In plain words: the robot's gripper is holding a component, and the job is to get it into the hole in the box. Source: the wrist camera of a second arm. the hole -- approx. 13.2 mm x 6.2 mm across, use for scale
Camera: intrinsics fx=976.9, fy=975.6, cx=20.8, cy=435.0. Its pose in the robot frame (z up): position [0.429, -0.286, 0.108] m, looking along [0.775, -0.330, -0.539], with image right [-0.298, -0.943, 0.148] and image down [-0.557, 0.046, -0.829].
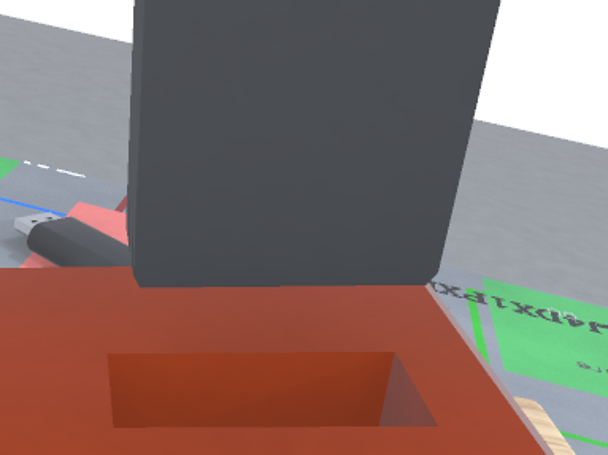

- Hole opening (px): x=261, y=387
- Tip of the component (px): x=271, y=261
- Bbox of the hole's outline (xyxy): [107, 351, 438, 427]
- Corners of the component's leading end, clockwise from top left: x=132, y=240, x=391, y=237, x=426, y=285, x=140, y=287
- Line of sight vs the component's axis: 67°
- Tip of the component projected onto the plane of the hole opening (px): x=259, y=358

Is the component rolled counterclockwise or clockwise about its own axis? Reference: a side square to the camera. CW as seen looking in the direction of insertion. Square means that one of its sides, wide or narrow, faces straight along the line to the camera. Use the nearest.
Counterclockwise

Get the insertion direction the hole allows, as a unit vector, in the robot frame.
[-0.04, -0.17, -0.98]

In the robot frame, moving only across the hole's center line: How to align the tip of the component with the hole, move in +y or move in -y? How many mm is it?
+y, 1.2 mm

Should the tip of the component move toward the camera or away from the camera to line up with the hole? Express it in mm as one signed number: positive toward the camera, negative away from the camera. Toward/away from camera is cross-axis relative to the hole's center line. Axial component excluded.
2.6

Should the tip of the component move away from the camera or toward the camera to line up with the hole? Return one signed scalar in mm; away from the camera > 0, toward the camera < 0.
-2.6

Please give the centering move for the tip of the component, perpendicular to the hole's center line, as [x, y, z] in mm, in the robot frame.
[-2.4, 1.2, -0.1]
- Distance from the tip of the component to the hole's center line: 2.6 mm
